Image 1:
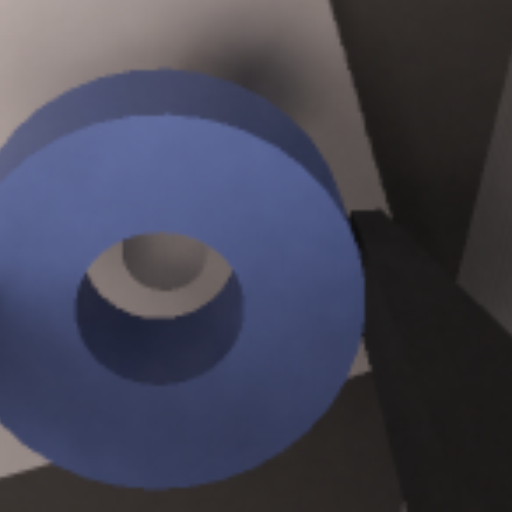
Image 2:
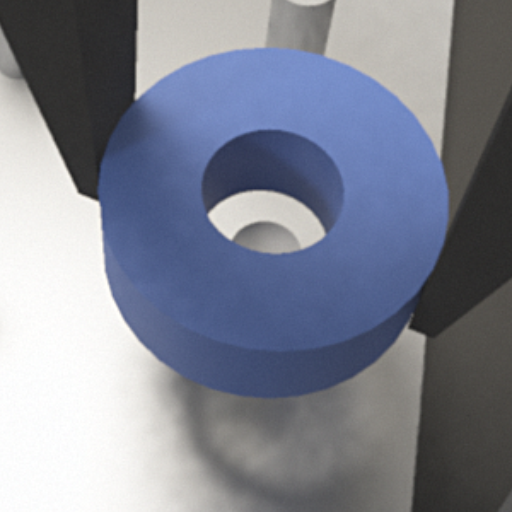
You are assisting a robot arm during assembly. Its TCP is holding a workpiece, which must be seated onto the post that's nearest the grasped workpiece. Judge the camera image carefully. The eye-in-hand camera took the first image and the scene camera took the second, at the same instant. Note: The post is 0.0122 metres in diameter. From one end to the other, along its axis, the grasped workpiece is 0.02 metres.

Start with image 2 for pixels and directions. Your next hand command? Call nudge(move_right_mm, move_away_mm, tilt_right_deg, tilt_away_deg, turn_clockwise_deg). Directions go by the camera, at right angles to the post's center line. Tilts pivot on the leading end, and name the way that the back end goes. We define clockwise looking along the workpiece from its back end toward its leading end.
nudge(0.6, -0.8, 0, 0, 0)
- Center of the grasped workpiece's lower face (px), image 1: (159, 248)
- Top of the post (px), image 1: (165, 251)
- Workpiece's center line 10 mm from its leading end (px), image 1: (159, 278)
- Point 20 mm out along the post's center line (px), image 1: (166, 315)
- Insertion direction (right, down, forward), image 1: [-0.04, -0.32, 0.95]
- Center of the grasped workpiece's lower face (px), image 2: (262, 247)
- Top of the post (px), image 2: (265, 253)
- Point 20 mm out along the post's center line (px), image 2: (276, 193)
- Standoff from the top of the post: 0.2 mm
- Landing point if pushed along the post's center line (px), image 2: (262, 248)
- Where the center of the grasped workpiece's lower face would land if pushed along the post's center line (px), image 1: (159, 247)
